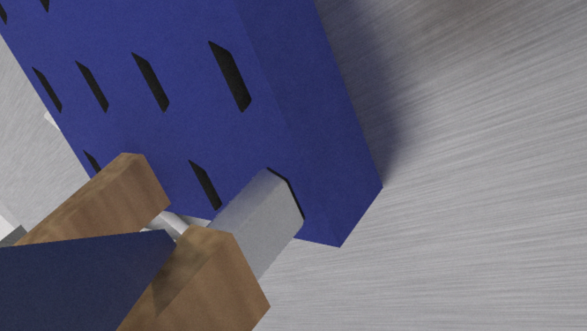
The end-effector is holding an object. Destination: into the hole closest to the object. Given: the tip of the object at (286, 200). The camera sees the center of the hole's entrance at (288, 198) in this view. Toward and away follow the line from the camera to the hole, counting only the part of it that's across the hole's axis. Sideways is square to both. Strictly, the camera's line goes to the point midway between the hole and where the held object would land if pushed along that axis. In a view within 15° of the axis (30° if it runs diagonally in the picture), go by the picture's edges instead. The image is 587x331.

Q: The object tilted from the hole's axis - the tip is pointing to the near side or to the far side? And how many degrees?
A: 0°
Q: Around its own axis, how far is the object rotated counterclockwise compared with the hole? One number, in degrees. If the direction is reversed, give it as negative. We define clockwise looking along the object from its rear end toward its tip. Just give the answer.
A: 0
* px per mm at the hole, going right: 3.7
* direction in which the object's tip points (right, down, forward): [0.59, -0.54, 0.60]
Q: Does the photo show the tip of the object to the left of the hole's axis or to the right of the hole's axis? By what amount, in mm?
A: 0.1 mm right
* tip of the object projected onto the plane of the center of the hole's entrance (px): (302, 182)
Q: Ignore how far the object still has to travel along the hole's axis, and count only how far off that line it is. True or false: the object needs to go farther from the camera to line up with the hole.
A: True
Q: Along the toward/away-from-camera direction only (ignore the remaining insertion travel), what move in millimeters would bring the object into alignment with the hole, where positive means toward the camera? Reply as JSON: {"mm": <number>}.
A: {"mm": -10.2}
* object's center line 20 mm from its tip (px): (238, 256)
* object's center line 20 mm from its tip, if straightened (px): (237, 256)
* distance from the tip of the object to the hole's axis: 10.2 mm
